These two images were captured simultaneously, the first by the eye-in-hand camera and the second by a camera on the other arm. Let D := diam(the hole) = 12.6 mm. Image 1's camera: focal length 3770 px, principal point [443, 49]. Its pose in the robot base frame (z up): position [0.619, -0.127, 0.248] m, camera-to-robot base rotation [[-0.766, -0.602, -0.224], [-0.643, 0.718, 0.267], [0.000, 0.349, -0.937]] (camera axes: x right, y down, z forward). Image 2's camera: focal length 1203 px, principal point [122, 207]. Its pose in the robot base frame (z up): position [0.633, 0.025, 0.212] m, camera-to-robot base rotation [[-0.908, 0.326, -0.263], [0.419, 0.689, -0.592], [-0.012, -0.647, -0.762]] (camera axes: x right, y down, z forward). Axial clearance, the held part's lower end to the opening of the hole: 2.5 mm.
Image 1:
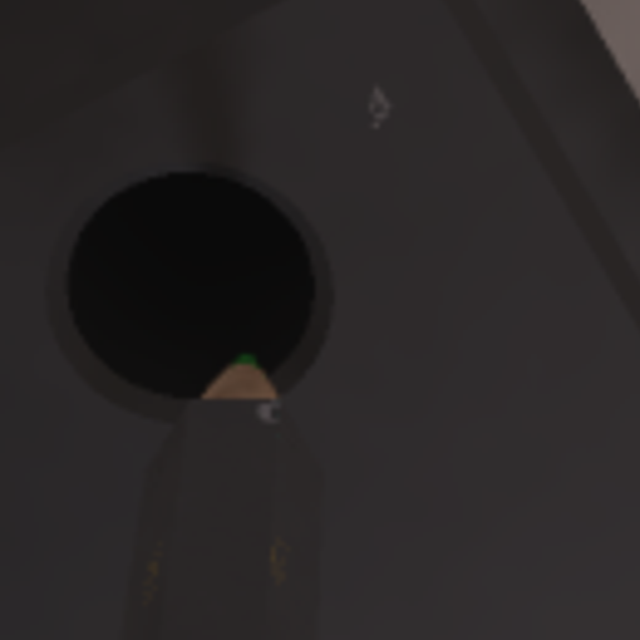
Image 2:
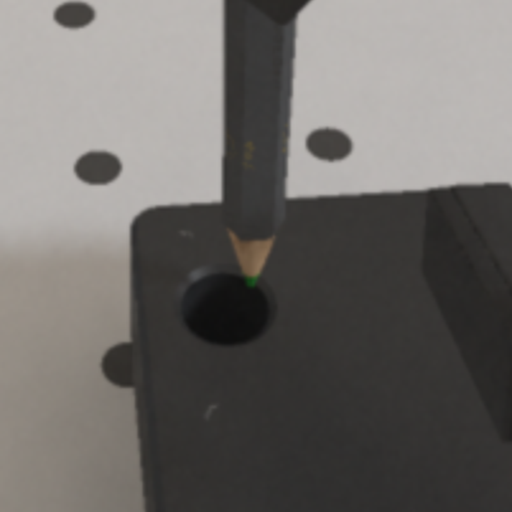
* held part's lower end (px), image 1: [245, 362]
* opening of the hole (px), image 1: [189, 294]
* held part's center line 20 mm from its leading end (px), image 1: [229, 529]
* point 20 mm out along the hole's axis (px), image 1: [161, 476]
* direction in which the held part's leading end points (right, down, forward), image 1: [-0.01, -0.30, 0.96]
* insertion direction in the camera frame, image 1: [0.00, -0.35, 0.94]
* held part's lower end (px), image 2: [250, 284]
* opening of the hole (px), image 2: [225, 304]
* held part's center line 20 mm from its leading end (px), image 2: [254, 186]
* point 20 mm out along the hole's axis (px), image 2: [233, 212]
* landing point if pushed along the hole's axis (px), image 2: [249, 294]
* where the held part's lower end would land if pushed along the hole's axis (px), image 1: [248, 340]
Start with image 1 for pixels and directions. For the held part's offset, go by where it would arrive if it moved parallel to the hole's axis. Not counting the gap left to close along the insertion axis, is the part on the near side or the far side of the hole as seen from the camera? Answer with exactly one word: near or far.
far
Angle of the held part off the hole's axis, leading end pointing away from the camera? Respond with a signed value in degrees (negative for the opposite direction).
3.3
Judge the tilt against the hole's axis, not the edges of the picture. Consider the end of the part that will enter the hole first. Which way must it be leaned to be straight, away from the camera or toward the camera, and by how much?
Toward the camera, 3.3°
